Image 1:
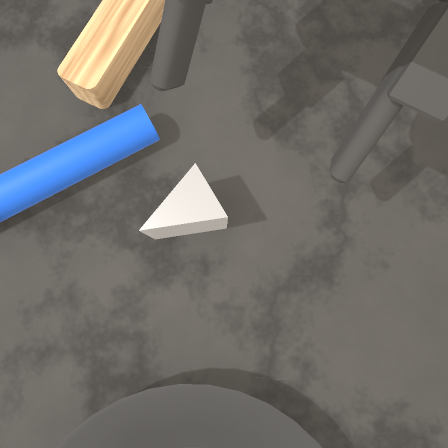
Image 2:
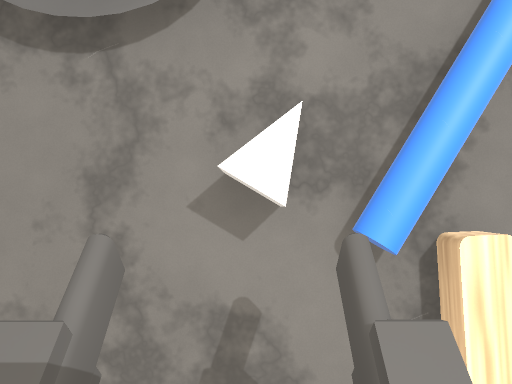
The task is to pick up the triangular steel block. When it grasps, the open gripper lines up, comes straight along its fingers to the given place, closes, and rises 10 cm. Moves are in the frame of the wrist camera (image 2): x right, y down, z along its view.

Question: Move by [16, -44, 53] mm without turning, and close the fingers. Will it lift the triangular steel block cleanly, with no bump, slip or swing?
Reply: Yes

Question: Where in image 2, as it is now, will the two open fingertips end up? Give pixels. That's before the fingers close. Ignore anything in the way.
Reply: [190, 146] and [345, 146]
